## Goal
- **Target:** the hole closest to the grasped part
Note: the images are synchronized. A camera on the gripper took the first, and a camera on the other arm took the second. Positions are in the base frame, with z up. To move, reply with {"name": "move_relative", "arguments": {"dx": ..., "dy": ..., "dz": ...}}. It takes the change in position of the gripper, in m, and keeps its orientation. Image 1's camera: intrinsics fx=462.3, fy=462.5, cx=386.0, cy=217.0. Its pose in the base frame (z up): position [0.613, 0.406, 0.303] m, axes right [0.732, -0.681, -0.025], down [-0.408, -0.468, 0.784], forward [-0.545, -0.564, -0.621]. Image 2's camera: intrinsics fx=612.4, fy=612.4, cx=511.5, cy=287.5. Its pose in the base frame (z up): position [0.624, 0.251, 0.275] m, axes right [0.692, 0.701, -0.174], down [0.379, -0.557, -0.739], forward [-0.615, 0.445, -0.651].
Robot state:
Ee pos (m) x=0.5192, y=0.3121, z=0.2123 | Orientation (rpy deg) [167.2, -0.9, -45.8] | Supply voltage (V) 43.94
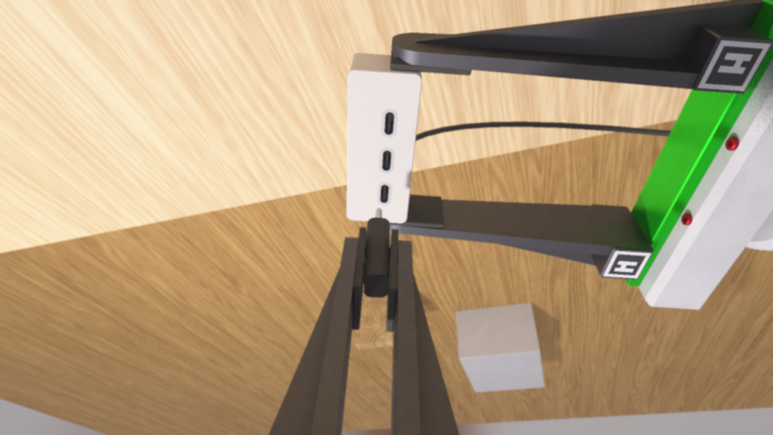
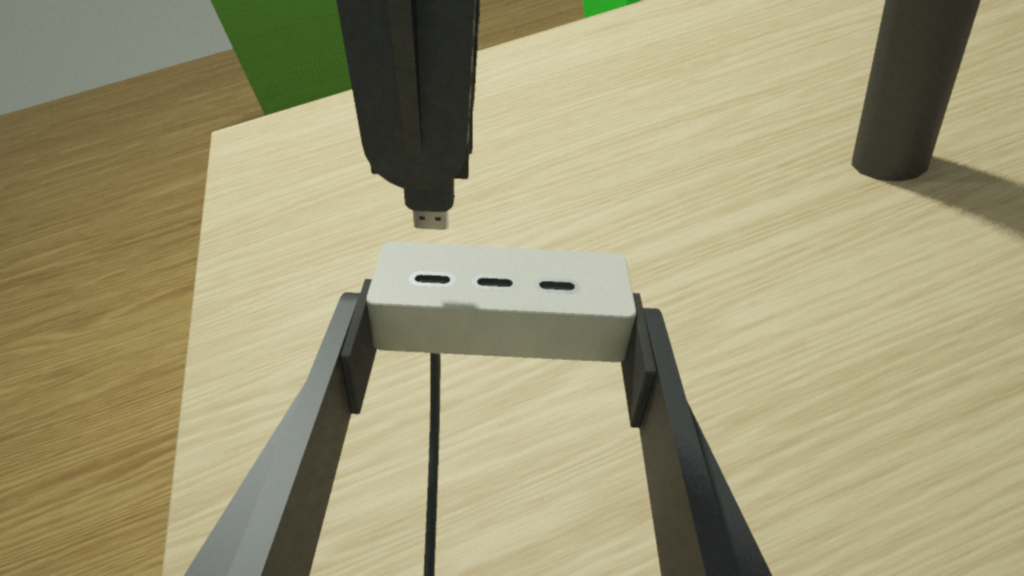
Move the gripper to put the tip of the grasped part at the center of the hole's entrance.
{"name": "move_relative", "arguments": {"dx": -0.0010, "dy": -0.0037, "dz": -0.0142}}
